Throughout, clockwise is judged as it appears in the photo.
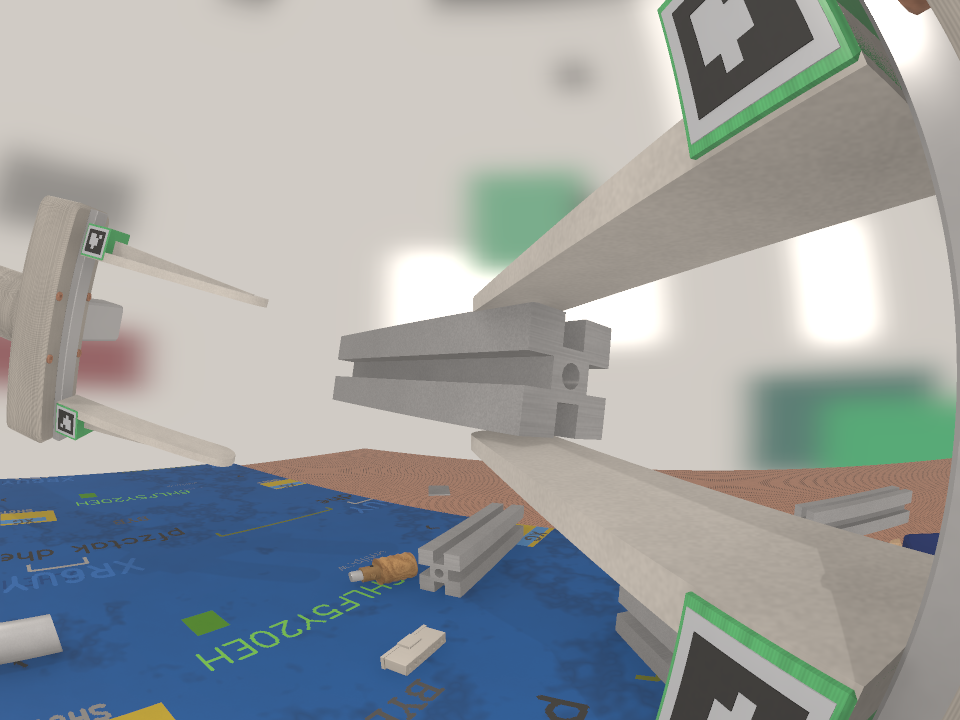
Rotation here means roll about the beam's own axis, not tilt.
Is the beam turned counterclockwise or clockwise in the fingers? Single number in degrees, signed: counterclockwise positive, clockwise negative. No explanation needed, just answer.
-7.2
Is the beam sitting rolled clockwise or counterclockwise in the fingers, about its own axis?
Clockwise
